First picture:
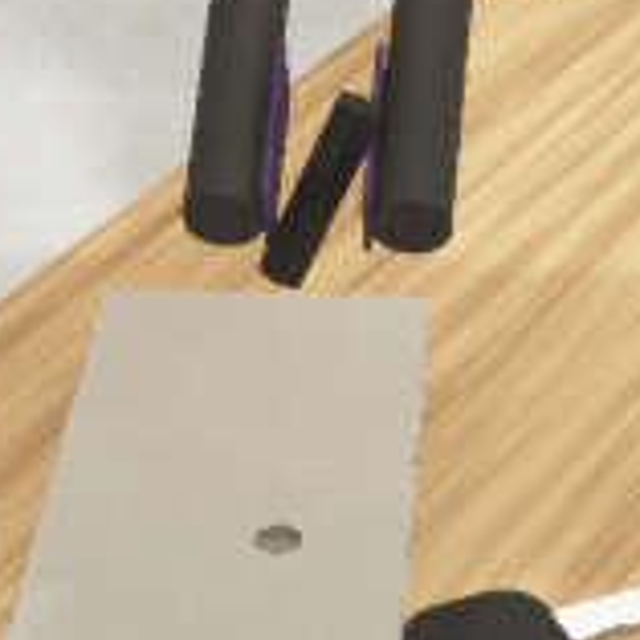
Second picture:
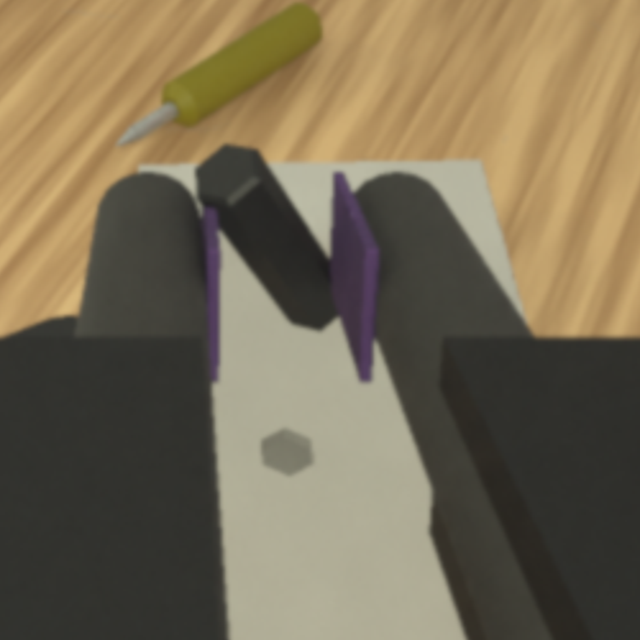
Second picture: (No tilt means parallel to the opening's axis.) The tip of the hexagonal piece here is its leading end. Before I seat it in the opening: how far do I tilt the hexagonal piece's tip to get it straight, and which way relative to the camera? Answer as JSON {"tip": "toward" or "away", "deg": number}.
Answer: {"tip": "toward", "deg": 14.7}
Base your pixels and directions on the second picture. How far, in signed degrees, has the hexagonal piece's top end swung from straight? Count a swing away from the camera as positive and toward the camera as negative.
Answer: -14.7°
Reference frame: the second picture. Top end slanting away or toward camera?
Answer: toward
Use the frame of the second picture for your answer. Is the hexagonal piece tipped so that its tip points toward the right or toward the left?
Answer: Its tip points toward the right.
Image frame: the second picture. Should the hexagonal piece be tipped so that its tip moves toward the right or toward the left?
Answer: Its tip should move toward the left.
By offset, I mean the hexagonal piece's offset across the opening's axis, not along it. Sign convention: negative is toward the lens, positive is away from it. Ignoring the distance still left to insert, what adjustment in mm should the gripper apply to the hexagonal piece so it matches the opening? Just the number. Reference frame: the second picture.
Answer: 8.8
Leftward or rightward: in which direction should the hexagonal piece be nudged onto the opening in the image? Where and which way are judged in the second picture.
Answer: Leftward
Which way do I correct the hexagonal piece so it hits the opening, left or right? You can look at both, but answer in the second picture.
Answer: left
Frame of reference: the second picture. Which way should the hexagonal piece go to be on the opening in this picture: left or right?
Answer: left
